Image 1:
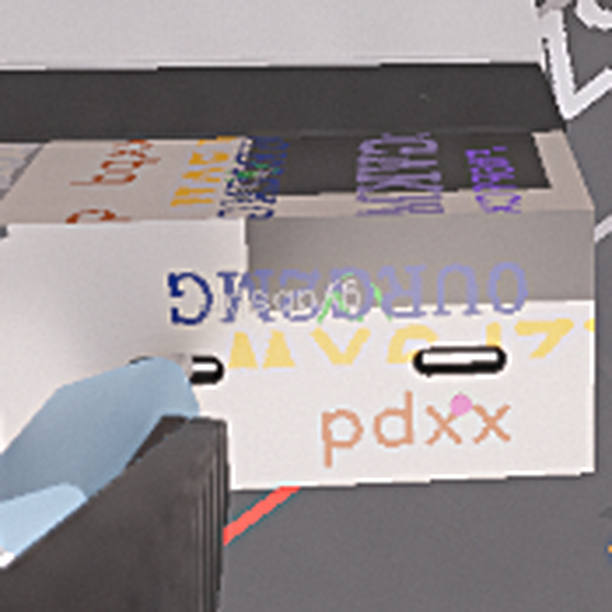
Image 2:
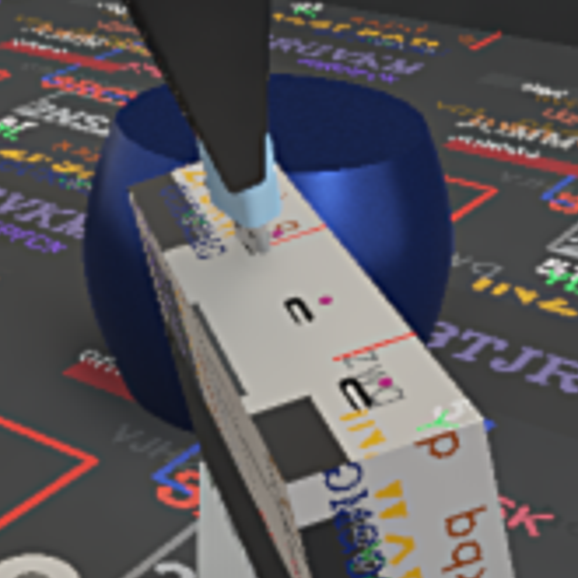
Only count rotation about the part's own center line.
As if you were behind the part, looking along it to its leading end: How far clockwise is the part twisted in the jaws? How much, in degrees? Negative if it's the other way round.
-19.5
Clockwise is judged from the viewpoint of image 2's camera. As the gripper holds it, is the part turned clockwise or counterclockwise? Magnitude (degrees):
19.5° counterclockwise
